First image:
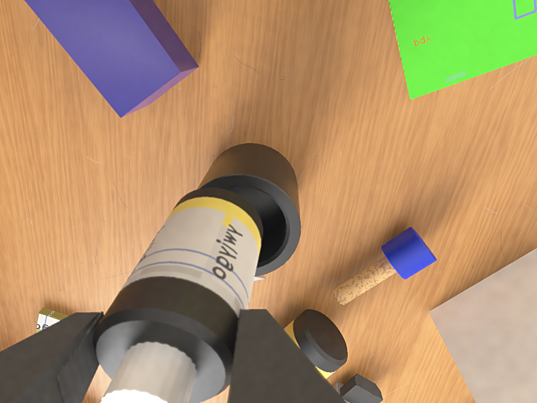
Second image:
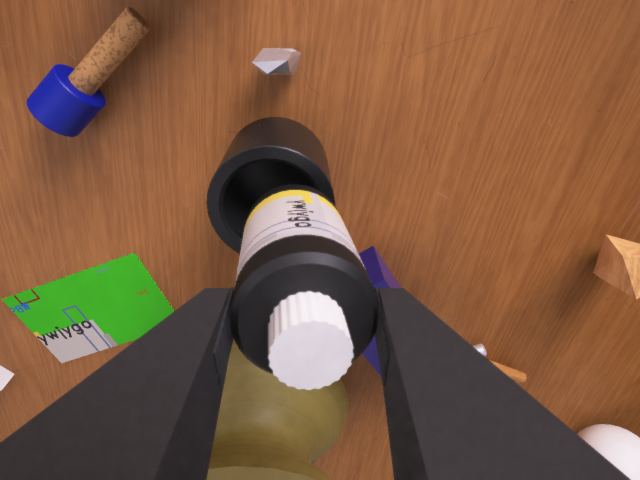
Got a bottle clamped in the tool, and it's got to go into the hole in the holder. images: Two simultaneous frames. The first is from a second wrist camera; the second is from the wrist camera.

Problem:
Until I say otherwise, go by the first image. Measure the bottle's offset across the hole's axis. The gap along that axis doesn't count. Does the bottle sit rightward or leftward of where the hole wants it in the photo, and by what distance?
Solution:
Leftward, 10 mm
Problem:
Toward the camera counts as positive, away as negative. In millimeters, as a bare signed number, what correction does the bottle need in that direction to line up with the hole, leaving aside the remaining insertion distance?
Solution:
-3
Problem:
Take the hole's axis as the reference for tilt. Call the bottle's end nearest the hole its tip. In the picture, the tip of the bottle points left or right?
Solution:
right
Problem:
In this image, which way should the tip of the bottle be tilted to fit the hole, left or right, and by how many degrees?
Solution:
Left, 1.7 degrees
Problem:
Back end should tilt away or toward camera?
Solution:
toward
